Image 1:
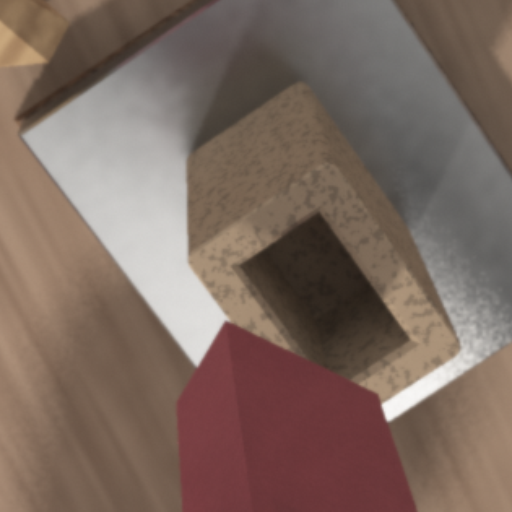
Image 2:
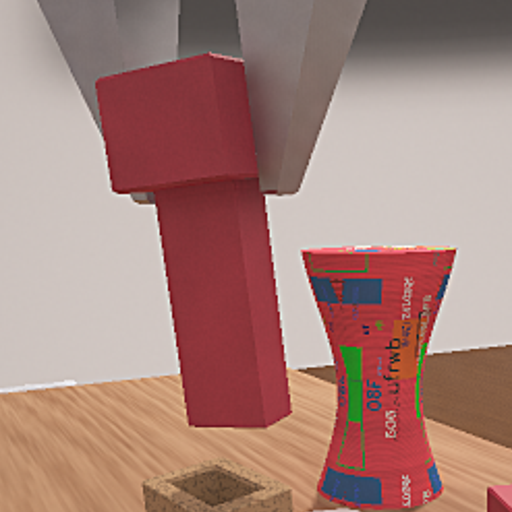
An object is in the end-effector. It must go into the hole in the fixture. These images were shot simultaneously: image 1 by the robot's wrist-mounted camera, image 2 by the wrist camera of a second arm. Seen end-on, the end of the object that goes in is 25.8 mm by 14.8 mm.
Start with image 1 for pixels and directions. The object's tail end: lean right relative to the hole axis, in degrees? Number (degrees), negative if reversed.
1
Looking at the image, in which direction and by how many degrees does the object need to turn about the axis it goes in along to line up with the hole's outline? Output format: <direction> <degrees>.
clockwise 26
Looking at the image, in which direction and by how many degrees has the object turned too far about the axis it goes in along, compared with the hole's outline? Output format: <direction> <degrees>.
counterclockwise 26
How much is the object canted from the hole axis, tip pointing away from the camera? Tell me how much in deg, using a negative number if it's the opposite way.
-3
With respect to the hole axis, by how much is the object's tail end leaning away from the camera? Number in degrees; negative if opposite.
3
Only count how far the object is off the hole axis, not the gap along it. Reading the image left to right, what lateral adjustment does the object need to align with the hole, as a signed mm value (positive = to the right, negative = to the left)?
+10.0 mm
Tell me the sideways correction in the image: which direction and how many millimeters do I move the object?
Right, 10.0 mm
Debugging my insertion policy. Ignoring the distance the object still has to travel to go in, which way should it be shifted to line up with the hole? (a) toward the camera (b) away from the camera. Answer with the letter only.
a
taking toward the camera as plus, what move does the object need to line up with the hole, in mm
+6.2 mm
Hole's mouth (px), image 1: [326, 305]
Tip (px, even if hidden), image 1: [277, 396]
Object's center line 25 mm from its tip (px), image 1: [295, 487]
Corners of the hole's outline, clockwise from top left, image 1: [239, 267], [319, 213], [411, 342], [332, 394]
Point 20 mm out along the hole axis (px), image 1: [339, 358]
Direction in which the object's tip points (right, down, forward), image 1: [-0.08, -0.26, 0.96]
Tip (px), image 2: [240, 420]
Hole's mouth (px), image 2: [214, 484]
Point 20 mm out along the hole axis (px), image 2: [206, 416]
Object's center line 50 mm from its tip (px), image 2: [216, 246]
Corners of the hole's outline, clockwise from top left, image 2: [168, 480], [214, 465], [262, 488], [214, 504]
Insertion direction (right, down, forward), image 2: [0.08, 0.97, 0.21]
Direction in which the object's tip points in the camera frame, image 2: [0.11, 0.98, 0.17]
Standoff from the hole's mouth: 15.4 mm
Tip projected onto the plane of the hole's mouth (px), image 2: [246, 471]
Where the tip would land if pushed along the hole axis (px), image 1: [271, 353]
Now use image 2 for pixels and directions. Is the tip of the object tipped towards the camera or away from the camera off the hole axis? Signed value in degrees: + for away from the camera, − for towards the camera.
-2
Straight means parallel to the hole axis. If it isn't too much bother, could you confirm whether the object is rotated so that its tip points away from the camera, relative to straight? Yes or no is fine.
No
